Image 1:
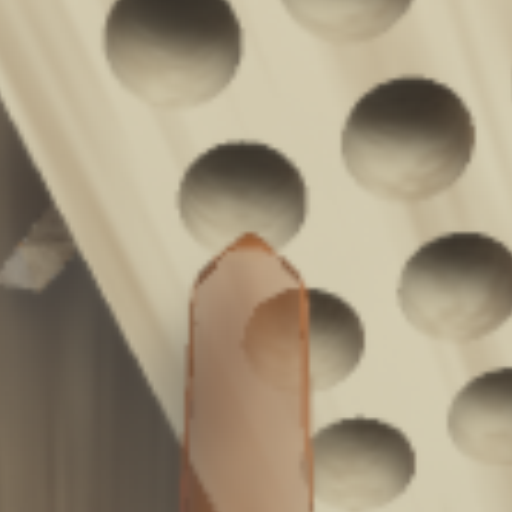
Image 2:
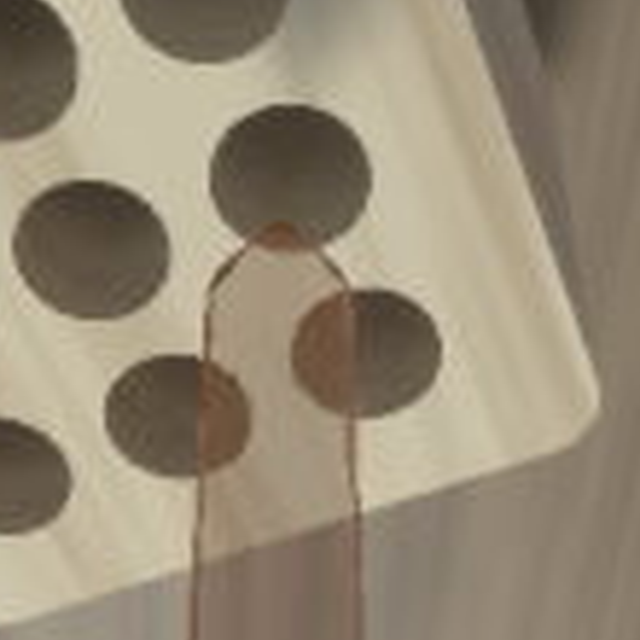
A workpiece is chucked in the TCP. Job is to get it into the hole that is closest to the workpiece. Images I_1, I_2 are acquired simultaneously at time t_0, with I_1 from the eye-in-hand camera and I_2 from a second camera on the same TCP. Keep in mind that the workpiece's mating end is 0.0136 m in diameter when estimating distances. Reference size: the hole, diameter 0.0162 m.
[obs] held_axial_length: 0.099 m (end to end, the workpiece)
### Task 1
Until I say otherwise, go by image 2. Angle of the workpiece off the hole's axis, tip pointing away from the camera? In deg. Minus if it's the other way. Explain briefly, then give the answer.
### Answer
If it were straight, the workpiece would be seen about 31° from end-on
It's seen about 31° from end-on
Its tail end leans 31 - 31 = 0°
=> 0

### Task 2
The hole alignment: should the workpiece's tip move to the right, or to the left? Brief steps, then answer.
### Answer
Tip at (280, 236), hole at (290, 180)
Gap along the axis ≈ 10.4 mm
Pushed straight in, it lands at (280, 181)
Its miss has a component of 9.3 px to the left
Scale that way ≈ 10.1 px/mm
Offset = 9.3 / 10.1 = 0.9 mm
=> Right

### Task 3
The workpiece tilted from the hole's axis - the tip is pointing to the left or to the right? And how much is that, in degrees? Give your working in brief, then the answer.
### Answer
Tip at (280, 236)
50 mm back along its center line: (276, 565)
If it were straight, that would be at (276, 565)
The difference has a component of 0.0 px to the right
At about 12.43 px/mm, that's 0.0 / 12.43 = 0.0 mm
Its tail end leans asin(0.0 / 50) = 0° that way
=> 0°
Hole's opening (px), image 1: (242, 202)
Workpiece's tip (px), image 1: (249, 245)
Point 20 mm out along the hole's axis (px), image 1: (241, 290)
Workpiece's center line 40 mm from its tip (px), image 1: (247, 448)
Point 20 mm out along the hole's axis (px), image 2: (289, 290)
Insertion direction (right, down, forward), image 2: [0.00, -0.72, 0.69]
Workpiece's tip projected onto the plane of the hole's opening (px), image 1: (250, 201)

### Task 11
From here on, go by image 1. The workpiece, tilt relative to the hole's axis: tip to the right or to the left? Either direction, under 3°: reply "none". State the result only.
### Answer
none

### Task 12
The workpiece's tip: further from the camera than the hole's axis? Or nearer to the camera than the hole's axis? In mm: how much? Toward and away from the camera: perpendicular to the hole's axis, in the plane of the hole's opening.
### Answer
Nearer, 0.1 mm

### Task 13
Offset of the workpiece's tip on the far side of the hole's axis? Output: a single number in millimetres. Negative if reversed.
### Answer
-0.1
